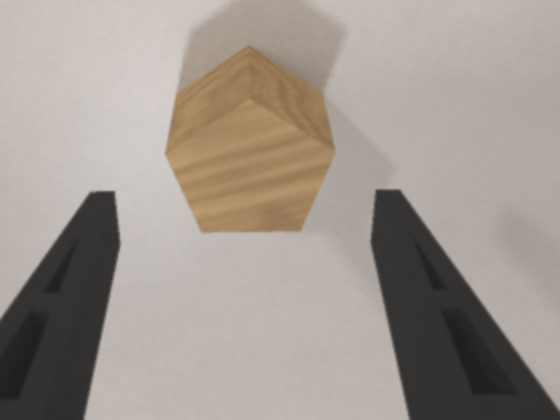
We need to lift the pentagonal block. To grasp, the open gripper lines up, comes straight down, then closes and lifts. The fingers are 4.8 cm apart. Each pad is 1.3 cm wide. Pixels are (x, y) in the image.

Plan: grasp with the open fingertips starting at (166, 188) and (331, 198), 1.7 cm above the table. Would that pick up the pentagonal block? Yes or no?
Yes
